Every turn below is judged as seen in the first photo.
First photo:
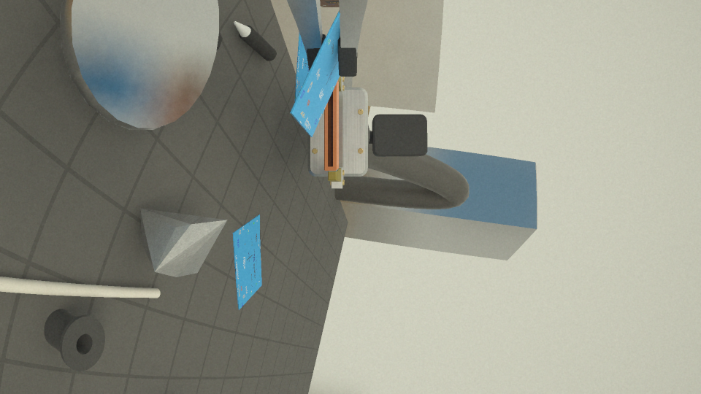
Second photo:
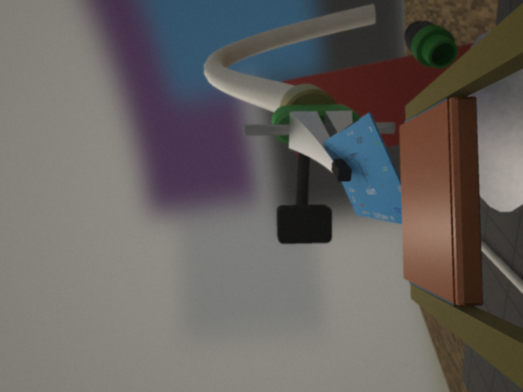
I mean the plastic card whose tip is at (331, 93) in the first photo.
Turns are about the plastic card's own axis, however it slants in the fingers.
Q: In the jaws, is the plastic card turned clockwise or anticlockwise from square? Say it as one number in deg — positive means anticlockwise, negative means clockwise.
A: -23.6
